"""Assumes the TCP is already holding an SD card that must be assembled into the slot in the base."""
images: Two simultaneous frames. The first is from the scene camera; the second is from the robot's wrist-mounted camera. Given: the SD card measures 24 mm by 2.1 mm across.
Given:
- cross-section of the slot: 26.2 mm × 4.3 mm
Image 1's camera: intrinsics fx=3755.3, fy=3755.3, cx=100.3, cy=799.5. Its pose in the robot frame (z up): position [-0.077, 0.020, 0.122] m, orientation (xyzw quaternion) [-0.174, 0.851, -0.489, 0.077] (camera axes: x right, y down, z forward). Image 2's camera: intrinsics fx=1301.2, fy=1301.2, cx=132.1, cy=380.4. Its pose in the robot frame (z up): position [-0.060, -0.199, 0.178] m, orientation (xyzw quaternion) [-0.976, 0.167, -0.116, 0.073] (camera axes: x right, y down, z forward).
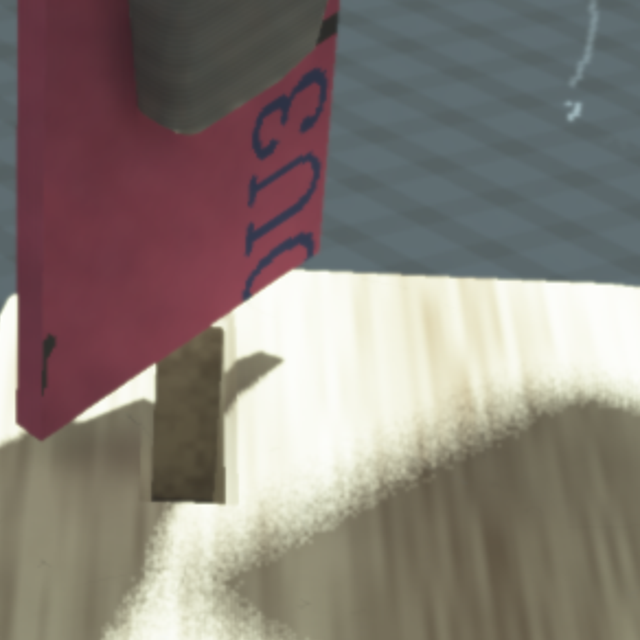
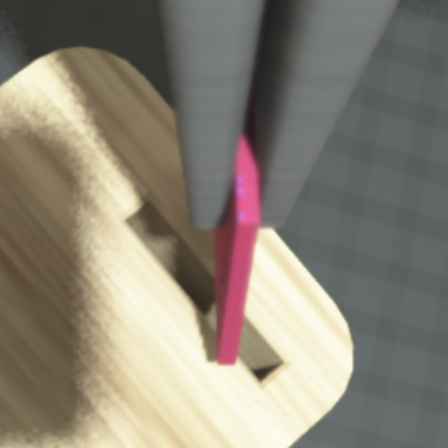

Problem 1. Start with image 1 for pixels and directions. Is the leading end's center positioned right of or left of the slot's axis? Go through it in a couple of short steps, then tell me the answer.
Leading end at (170, 338), slot at (189, 401)
Gap along the axis ≈ 4.0 mm
Pushed straight in, it lands at (167, 399)
Its miss has a component of 22.2 px left
Scale that way ≈ 16.65 px/mm
Offset = 22.2 / 16.65 = 1.3 mm
So: Left
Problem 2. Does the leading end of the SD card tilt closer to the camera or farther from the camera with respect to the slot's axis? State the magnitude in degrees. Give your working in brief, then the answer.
If it were straight, the SD card would be seen about 66° from end-on
It's seen about 48° from end-on
Its rear end leans 66 - 48 = 18° closer to the camera, so its leading end points farther from the camera
So: Farther, 18°
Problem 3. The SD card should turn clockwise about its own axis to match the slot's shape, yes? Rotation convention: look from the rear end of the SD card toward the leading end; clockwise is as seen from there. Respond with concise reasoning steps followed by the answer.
Across its leading end, its midline runs from (158, 330) to (183, 347)
Matched to the slot, that would run from (153, 337) to (188, 339)
So it's rolled about 42° clockwise
So: No
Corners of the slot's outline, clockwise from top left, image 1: (157, 313), (224, 316), (226, 499), (151, 496)
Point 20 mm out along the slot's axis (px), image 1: (207, 83)
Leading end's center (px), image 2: (223, 276)
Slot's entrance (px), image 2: (206, 289)
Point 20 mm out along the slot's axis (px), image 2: (253, 243)
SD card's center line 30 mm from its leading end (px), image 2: (242, 128)
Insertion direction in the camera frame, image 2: [-0.20, 0.18, 0.96]
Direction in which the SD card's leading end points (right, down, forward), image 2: [0.00, 0.42, 0.91]
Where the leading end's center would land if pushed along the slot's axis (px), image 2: (214, 284)
